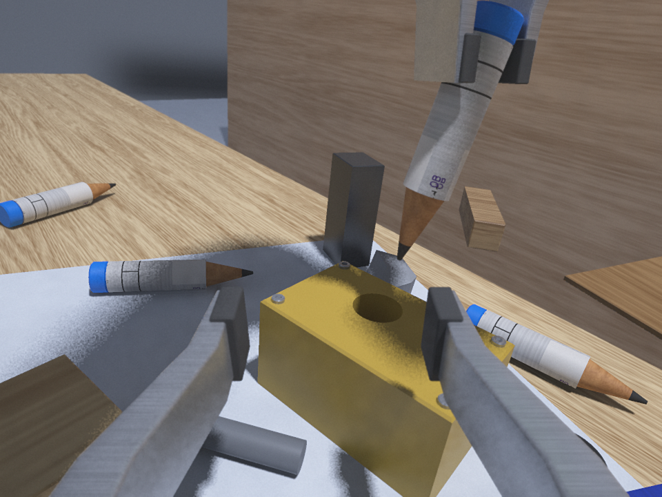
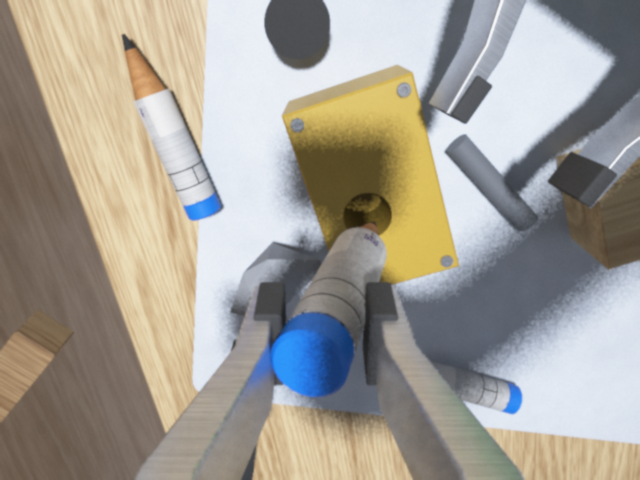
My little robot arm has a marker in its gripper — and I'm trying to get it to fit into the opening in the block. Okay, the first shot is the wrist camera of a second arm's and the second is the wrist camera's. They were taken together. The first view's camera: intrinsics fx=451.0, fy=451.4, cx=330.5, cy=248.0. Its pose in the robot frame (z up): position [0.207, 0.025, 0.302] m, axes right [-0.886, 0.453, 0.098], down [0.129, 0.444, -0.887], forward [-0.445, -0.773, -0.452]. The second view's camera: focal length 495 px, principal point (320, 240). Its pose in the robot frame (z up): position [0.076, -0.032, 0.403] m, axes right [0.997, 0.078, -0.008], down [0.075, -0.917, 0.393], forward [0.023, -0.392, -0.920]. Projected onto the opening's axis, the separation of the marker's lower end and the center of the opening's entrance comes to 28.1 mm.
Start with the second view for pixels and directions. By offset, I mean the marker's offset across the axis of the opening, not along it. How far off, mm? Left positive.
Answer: -1.7 mm

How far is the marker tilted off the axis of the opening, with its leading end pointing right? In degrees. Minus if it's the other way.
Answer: 14

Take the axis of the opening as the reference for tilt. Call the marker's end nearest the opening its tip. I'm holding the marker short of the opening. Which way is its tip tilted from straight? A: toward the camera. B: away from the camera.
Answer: B

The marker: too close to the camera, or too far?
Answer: Too close

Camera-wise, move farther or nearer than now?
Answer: Farther

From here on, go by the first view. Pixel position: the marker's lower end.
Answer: (398, 259)

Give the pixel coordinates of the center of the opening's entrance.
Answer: (377, 307)

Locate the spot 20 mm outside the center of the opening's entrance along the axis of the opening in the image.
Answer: (384, 268)

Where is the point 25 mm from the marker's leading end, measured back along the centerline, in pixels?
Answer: (421, 202)

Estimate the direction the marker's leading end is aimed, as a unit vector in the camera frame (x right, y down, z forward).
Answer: [-0.31, 0.90, 0.32]

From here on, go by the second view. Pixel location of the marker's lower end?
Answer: (373, 223)

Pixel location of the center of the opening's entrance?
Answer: (367, 216)

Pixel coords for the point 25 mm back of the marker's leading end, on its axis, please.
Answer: (362, 247)

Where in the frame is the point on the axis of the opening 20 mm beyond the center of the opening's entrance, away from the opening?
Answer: (371, 232)

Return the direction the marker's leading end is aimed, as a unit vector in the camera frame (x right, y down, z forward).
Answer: [0.26, -0.38, 0.89]

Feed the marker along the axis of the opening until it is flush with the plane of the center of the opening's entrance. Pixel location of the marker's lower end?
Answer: (367, 200)

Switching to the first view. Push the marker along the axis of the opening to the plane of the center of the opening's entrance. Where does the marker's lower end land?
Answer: (388, 316)

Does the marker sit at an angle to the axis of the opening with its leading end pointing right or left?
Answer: left

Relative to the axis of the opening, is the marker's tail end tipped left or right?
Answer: right
